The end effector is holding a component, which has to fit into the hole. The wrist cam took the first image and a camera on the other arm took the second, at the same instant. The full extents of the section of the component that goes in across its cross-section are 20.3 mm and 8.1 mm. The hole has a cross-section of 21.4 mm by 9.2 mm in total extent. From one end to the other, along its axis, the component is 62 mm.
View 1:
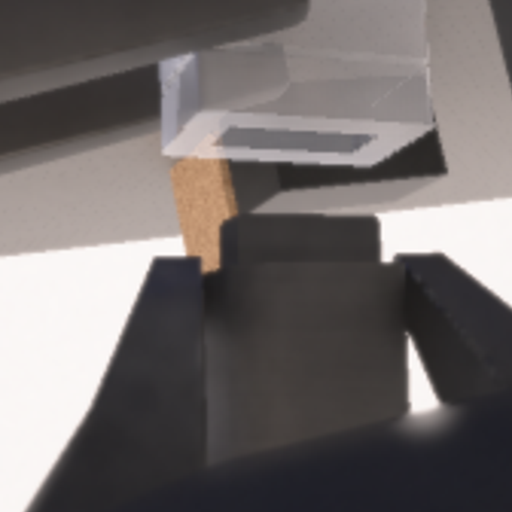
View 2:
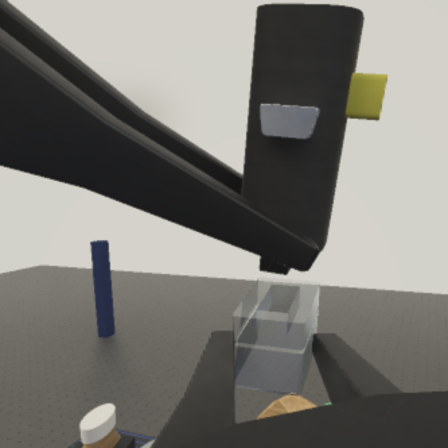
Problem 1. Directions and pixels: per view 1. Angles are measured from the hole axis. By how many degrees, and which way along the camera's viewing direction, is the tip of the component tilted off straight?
5.4° toward the camera
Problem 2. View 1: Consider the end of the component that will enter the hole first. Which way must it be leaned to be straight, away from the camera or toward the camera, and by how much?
Away from the camera, 5.4°
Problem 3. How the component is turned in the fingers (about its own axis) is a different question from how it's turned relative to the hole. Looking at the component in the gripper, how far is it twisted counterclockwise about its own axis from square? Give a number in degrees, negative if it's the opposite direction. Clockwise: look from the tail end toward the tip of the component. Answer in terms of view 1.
-16.1
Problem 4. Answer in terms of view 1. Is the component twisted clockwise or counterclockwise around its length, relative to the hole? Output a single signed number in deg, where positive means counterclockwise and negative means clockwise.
0.0
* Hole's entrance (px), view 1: (294, 141)
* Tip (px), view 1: (299, 217)
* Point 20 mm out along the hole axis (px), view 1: (300, 284)
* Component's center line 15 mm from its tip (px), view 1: (302, 328)
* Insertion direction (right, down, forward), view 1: [-0.03, -0.98, 0.19]
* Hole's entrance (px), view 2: (279, 297)
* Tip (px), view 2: (280, 263)
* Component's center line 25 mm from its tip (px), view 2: (291, 174)
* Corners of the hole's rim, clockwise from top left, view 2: (272, 284), (300, 286), (287, 313), (256, 310)
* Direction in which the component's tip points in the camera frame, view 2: [-0.06, 0.90, 0.43]
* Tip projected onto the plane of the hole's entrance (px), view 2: (279, 297)
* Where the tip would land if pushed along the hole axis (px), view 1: (295, 140)
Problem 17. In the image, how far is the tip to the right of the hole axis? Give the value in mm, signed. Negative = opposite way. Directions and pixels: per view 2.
0
